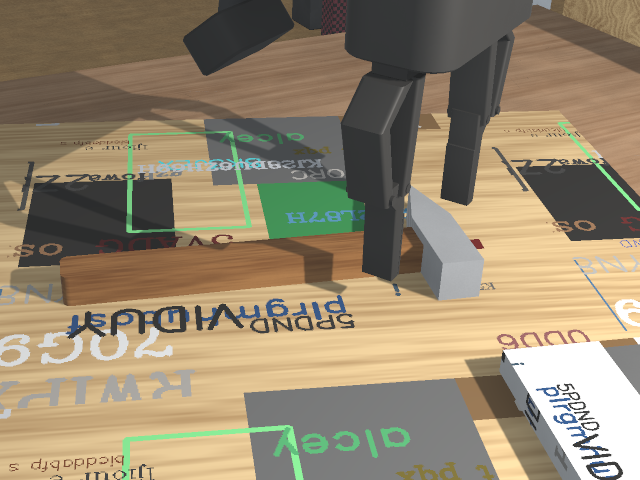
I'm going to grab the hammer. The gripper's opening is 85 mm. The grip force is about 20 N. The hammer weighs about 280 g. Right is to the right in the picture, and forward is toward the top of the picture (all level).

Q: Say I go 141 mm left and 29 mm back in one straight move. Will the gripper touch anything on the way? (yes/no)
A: yes
